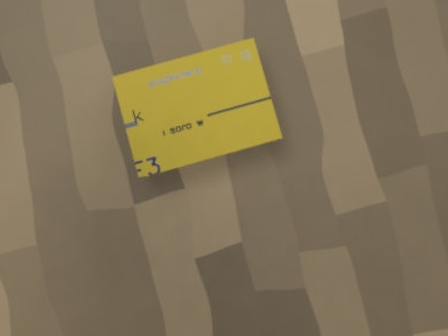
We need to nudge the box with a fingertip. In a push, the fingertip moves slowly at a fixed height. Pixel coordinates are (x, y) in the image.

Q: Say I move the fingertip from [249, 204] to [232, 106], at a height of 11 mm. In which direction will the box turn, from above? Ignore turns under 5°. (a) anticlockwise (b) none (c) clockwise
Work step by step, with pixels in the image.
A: In the image, it goes mostly up.
The center of mass is at [198, 109].
The push's line passes right of the center of mass.
Pushing up, right of the center of mass, turns it counterclockwise.
Answer: a
